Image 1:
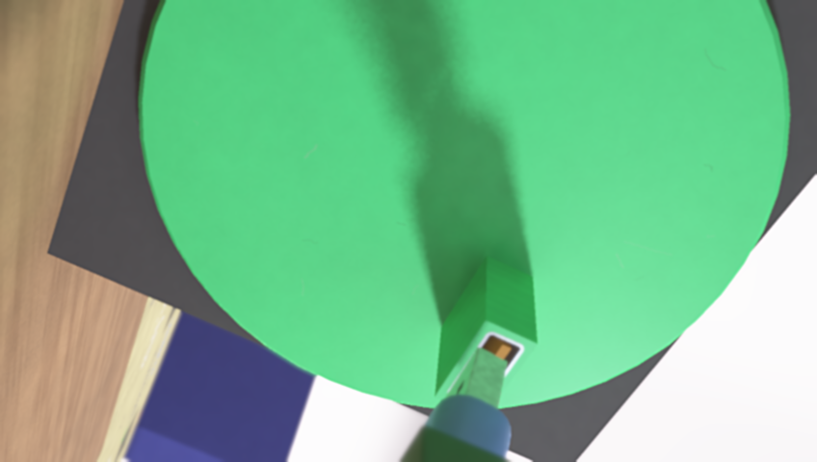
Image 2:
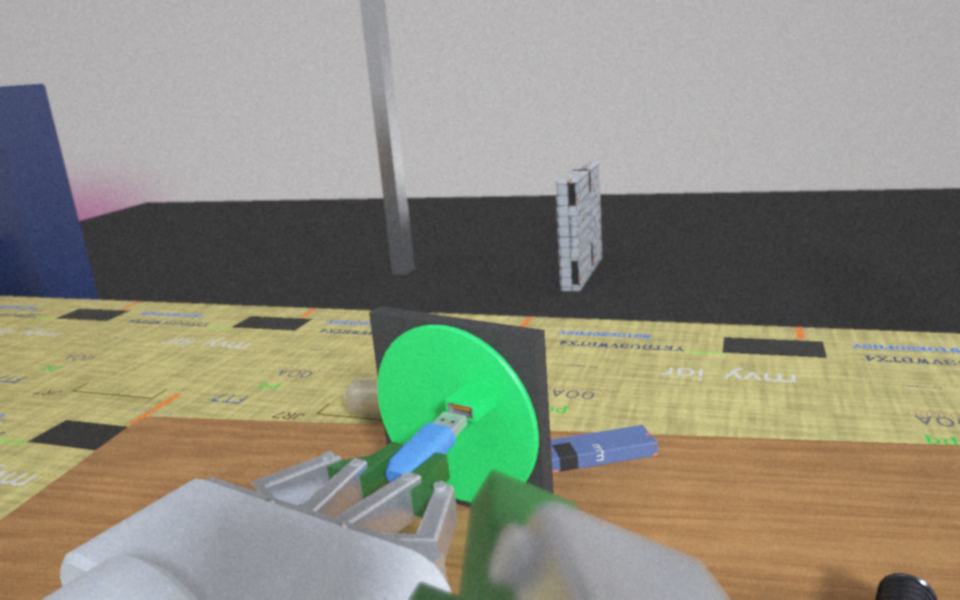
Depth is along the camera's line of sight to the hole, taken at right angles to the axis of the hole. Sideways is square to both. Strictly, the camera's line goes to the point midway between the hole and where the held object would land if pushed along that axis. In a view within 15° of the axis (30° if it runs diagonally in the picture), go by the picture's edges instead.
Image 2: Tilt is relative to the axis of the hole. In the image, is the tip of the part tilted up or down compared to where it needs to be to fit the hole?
up

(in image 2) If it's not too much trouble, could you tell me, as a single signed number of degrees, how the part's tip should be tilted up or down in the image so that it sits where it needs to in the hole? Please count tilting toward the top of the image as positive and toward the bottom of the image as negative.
-7°

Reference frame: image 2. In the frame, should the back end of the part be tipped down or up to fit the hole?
up

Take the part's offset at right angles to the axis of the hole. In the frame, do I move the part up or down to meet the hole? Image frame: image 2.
up

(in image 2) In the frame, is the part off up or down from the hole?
down

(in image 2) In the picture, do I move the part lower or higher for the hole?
Move it higher in the picture.

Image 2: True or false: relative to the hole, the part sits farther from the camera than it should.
True

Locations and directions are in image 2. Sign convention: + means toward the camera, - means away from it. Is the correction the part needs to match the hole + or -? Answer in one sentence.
The correction is +.
